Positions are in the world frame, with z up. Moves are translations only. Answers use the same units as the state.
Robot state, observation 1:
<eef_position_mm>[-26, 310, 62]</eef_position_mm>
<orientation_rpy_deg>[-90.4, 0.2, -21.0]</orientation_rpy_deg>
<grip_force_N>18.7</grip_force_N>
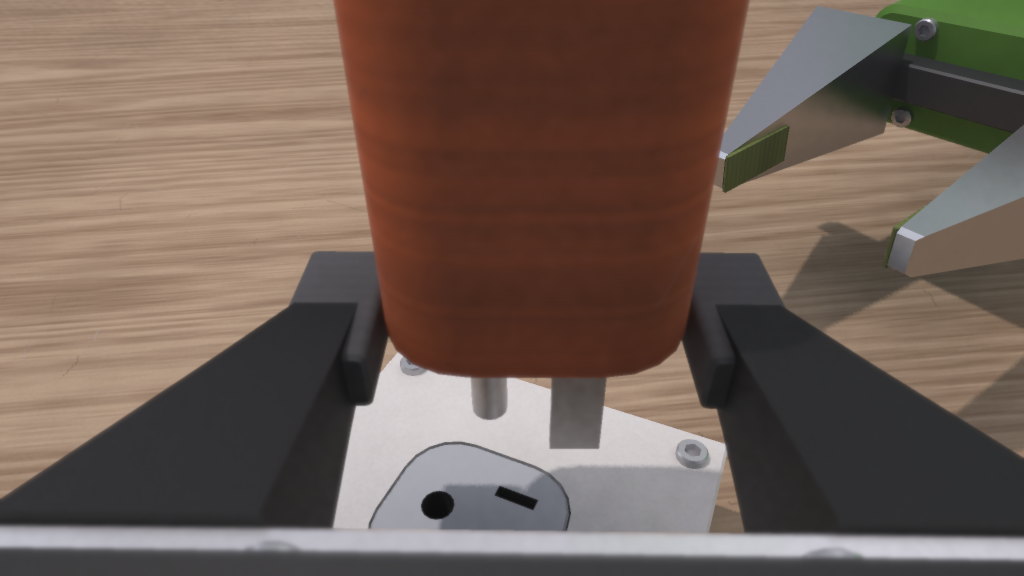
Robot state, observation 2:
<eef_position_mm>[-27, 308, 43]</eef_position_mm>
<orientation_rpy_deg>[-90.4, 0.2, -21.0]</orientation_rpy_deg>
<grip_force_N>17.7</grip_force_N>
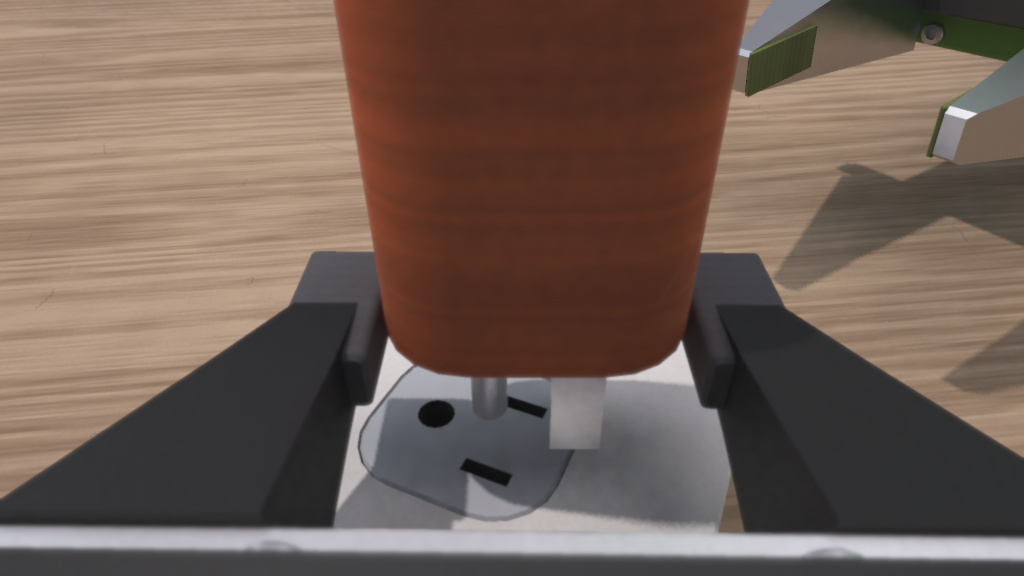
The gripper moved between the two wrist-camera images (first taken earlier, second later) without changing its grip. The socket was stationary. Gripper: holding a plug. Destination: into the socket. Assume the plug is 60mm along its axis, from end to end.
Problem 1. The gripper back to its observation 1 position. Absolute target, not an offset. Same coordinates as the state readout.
[-26, 310, 62]

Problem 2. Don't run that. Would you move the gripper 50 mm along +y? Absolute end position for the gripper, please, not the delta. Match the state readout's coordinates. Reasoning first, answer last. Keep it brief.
Now at [-27, 308, 43]
Move by [0, 50, 0]
x: -27 + 0 = -27
y: 308 + 50 = 358
z: 43 + 0 = 43
Answer: [-27, 358, 43]
